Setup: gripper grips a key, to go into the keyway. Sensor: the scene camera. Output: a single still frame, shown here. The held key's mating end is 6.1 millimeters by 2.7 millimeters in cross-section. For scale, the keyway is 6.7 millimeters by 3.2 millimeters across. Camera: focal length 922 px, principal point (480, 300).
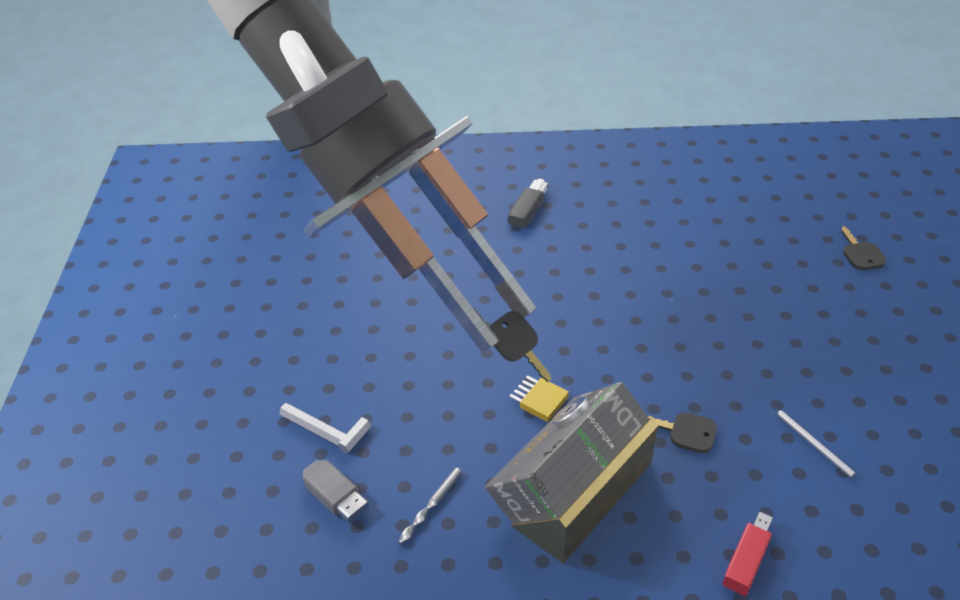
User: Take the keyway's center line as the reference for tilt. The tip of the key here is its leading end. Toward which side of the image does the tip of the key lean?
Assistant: Right
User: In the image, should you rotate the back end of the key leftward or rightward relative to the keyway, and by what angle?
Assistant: Rightward, 2°
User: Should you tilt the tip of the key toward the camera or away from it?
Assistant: away
